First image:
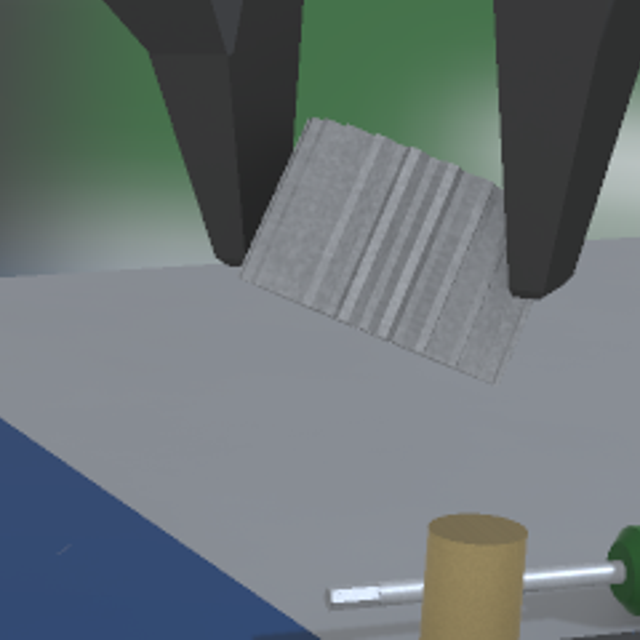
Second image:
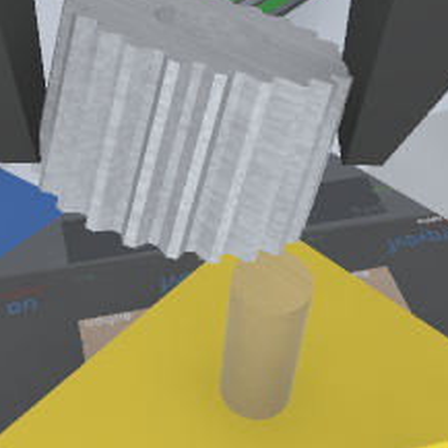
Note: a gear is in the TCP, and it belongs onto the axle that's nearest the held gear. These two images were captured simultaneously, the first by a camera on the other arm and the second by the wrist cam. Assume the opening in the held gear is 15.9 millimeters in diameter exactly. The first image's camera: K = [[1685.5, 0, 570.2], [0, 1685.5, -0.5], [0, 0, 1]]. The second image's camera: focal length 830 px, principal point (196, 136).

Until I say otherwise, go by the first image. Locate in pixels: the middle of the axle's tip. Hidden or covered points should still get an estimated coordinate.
(478, 528)

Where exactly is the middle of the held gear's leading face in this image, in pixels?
(367, 332)

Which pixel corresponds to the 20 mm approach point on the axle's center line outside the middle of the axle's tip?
(489, 382)

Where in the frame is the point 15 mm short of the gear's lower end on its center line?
(411, 231)

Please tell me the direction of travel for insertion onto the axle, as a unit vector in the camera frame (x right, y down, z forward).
[-0.08, 1.00, -0.01]

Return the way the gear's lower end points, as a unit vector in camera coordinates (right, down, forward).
[-0.38, 0.90, -0.23]

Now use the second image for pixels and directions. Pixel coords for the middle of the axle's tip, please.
(272, 280)

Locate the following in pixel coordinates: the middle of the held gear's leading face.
(170, 185)

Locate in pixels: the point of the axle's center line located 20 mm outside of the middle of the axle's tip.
(286, 195)

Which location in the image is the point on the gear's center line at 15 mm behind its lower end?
(196, 88)

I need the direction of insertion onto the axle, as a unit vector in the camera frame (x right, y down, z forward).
[-0.04, 0.75, 0.66]

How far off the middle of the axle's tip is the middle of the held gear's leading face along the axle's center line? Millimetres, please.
25.0 mm

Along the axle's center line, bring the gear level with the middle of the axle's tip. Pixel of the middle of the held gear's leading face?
(167, 295)

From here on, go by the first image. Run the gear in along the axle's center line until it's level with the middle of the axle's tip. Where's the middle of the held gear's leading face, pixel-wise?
(353, 512)

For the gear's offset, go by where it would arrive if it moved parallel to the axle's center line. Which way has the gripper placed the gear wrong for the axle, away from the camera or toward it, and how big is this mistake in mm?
Away from the camera, 4.0 mm.

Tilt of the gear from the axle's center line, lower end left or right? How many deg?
19° left

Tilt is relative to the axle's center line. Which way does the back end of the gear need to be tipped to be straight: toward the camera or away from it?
The back end needs to be tipped toward the camera.

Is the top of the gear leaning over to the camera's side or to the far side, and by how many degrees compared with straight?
To the far side, 12 degrees.

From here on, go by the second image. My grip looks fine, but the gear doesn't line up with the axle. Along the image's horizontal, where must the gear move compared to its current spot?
To the right of it.

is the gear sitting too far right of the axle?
no
